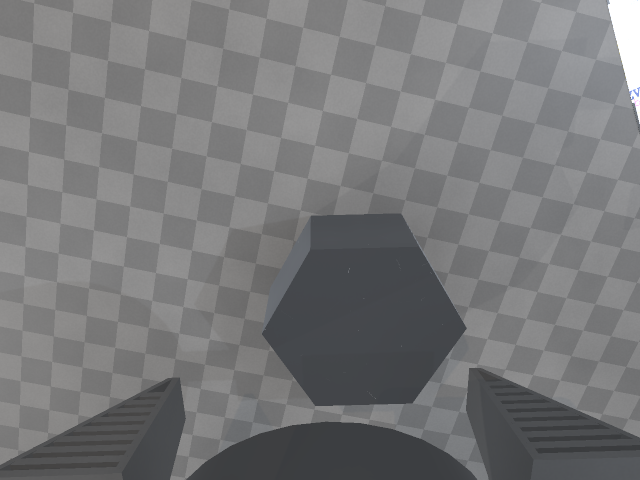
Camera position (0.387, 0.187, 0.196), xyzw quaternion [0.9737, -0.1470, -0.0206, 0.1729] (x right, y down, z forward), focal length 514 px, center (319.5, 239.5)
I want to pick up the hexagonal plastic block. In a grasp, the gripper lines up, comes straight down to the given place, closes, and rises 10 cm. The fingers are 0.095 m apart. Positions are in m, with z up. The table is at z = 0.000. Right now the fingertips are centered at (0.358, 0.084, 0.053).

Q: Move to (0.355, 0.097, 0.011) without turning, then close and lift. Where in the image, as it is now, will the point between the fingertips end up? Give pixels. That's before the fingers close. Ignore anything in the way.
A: (305, 304)

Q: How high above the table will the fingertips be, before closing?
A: 0.011 m

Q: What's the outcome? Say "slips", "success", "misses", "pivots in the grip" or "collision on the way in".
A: collision on the way in

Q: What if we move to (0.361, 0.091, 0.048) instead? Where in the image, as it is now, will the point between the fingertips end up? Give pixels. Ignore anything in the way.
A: (326, 366)

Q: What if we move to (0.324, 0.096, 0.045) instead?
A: (219, 378)

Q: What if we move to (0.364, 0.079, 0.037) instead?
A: (343, 375)

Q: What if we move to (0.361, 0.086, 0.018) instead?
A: (328, 332)
